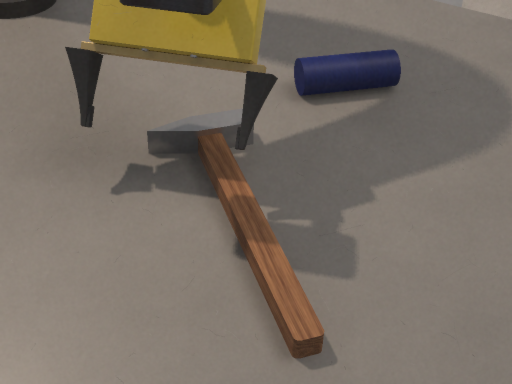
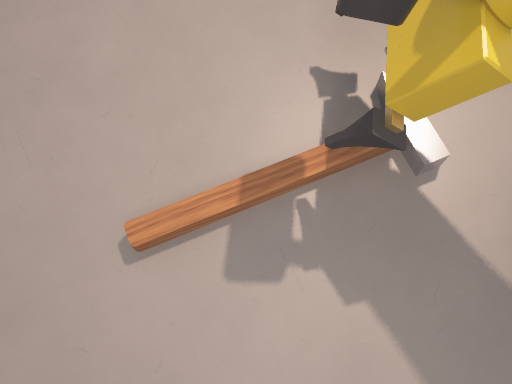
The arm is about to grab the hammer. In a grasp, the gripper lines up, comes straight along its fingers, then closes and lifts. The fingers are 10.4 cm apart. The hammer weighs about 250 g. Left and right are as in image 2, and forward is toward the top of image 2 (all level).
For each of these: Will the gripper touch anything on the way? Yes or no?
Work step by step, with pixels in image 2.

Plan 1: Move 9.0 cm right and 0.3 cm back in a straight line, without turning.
Path of the gripper's tip: [333, 74] to [462, 78]
Height above the table: 4.5 cm to 4.5 cm
Nothing is in the way.
Answer: No
